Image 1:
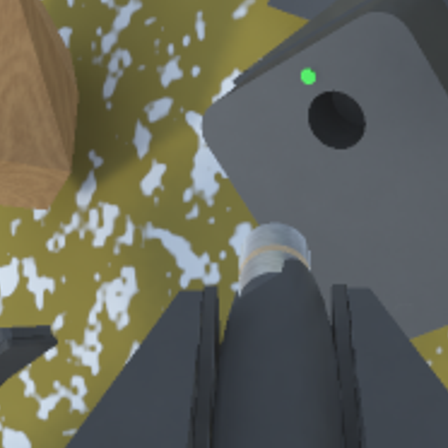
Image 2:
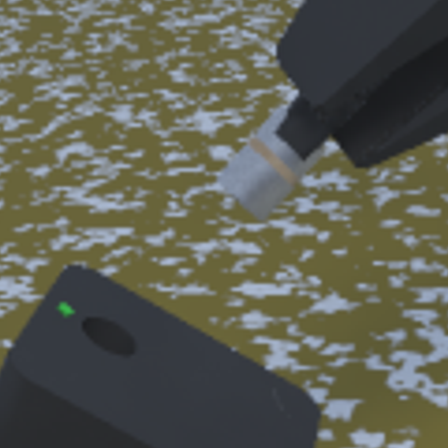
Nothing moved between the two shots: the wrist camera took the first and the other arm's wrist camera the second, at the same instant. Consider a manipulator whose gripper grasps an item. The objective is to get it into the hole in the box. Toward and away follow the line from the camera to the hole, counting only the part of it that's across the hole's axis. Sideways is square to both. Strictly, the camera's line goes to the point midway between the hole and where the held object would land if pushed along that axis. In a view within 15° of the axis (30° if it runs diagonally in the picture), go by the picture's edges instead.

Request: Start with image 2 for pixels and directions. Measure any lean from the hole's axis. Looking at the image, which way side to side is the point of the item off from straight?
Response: Left

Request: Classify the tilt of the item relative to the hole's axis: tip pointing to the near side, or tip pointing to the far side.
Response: near side

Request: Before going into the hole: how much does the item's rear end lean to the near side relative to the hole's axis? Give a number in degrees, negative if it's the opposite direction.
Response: -21
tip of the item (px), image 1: [274, 252]
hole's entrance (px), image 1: [336, 120]
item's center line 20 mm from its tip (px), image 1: [275, 344]
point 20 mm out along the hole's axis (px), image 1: [275, 180]
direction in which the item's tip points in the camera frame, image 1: [-0.01, -0.49, 0.87]
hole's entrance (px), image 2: [109, 336]
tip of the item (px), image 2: [239, 201]
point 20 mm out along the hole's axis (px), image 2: [173, 216]
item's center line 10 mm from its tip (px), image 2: [291, 141]
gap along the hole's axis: 26.7 mm
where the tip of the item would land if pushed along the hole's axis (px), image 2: [148, 361]
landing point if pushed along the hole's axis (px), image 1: [354, 162]

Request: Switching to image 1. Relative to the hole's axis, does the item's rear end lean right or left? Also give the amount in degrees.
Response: 18° right

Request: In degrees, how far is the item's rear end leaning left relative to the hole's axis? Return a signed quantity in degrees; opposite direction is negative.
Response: -18

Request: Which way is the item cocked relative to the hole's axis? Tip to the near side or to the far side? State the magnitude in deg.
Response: 17° to the far side

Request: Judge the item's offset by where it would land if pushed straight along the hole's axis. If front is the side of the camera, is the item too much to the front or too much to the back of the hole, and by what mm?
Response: Too much to the back, 2.8 mm.

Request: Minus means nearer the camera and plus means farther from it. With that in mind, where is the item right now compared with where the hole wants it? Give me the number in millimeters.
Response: +2.8 mm
